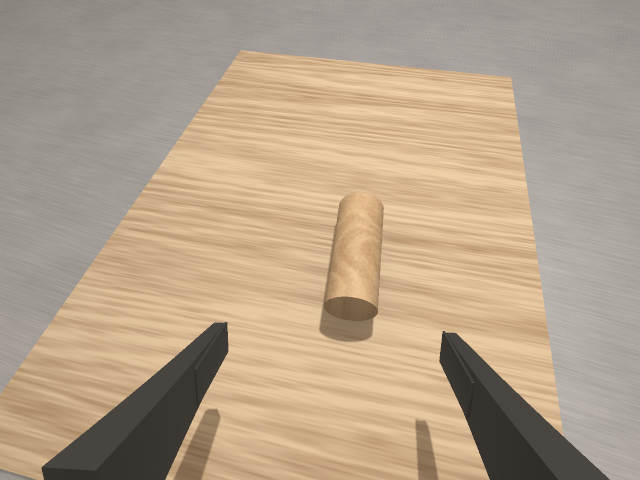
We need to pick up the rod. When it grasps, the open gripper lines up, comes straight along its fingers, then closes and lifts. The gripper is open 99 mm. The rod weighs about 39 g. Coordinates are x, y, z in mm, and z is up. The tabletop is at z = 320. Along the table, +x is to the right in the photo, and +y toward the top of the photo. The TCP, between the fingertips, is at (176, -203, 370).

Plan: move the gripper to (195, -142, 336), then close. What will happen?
It's held firmly, and lifts cleanly.

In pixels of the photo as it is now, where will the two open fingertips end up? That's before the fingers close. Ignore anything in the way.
(283, 265) and (439, 271)

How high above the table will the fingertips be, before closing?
16 mm

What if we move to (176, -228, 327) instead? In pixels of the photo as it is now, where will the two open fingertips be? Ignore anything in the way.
(239, 414) and (429, 424)

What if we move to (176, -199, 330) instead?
(244, 356) and (421, 364)

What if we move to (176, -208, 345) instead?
(237, 363) and (430, 372)

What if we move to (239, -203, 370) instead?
(362, 335) and (579, 345)

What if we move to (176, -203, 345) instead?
(238, 354) and (428, 363)

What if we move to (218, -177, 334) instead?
(318, 316) and (489, 323)
